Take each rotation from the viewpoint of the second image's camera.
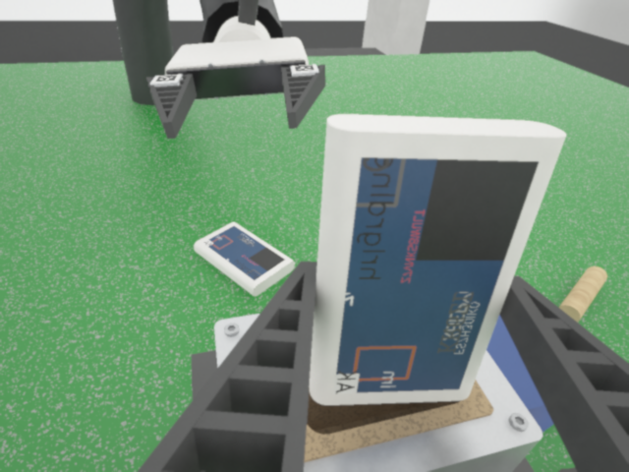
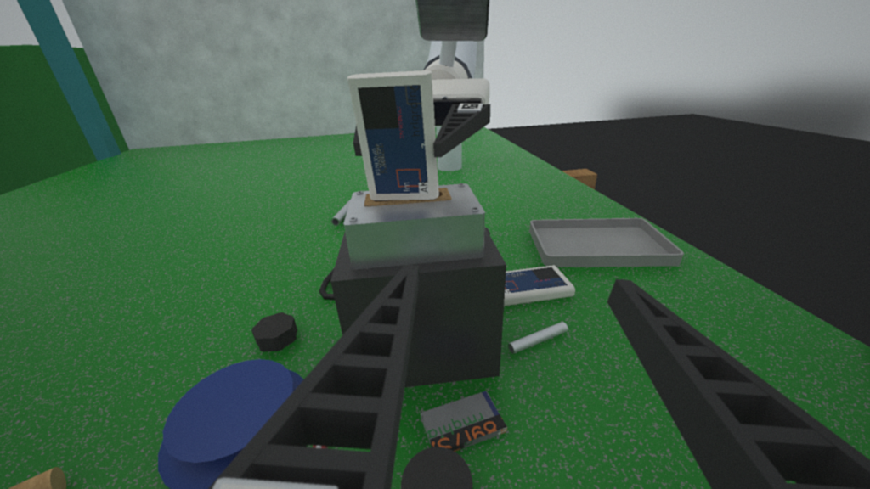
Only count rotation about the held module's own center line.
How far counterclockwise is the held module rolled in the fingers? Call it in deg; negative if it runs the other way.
7
